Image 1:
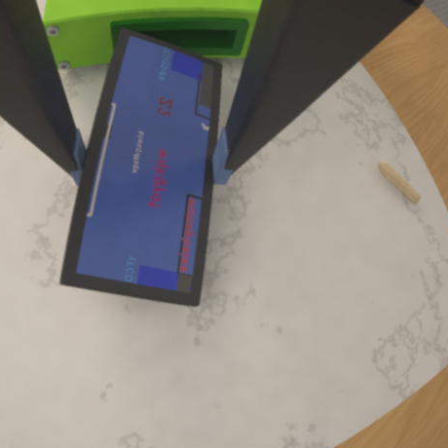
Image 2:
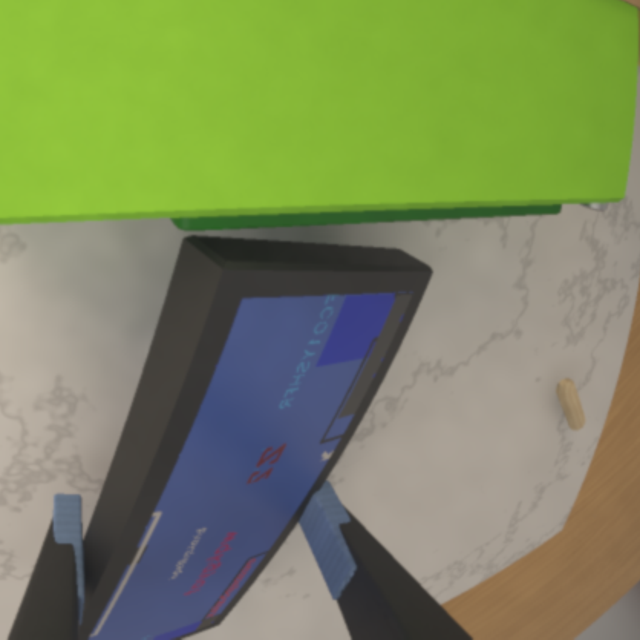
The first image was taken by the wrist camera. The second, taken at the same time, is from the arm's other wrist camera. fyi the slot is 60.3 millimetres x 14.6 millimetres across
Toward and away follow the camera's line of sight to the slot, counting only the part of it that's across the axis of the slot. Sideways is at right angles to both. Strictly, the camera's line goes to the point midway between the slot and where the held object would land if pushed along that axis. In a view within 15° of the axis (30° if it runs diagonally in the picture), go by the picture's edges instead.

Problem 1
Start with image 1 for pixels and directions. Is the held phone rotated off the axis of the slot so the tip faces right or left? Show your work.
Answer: Tip at [170, 49]
50 mm back along its center line: [157, 125]
If it were straight, that would be at [184, 123]
The difference has a component of 27.1 px left
At about 2.24 px/mm, that's 27.1 / 2.24 = 12.1 mm
Its tail end leans asin(12.1 / 50) = 14° that way, so its tip points right
So: right

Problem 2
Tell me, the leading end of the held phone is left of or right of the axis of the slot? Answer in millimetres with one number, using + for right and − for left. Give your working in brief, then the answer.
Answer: Tip at [170, 49], slot at [180, 39]
Gap along the axis ≈ 9.1 mm
Pushed straight in, it lands at [168, 39]
Its miss has a component of 11.8 px left
Scale that way ≈ 1.86 px/mm
Offset = 11.8 / 1.86 = 6.3 mm
So: -6.3

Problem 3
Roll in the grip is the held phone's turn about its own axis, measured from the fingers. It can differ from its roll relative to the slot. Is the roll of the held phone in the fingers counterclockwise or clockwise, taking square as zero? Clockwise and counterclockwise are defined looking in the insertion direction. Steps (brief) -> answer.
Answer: Across its tip, its midline runs from [120, 33] to [216, 67]
Square in the fingers, that would run from [119, 45] to [222, 57]
So it's rolled about 20° clockwise
So: clockwise

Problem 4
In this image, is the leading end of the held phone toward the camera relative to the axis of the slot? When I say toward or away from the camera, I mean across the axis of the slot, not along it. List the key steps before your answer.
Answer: Image 1: tip at [170, 49], slot at [180, 39]
Image 2: tip at [335, 253], slot at [373, 197]
Let g be the gap along the axis, d the offset away from image 1's camera, and s the offset to the right in image 1
s ≈ -6.3 mm
In image 1 it looks 4.6 mm out along the axis: 0.66 g + 0.75 d + 0.02 s = 4.6
In image 2 it looks 9.8 mm out along the axis: 0.98 g - 0.2 d - 0.08 s = 9.8
Solving: g = 9.1 mm, d = -1.7 mm
So: yes

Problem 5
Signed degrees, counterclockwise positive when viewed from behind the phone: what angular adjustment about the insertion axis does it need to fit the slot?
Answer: +20

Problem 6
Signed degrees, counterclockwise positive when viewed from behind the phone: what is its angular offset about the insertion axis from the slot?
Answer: -20
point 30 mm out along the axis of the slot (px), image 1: [189, 77]
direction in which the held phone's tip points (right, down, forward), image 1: [0.14, -0.98, 0.14]
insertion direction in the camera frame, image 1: [-0.09, -0.98, 0.19]
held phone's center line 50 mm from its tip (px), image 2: [235, 475]
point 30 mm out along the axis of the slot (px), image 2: [347, 357]
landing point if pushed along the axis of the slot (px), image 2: [341, 199]
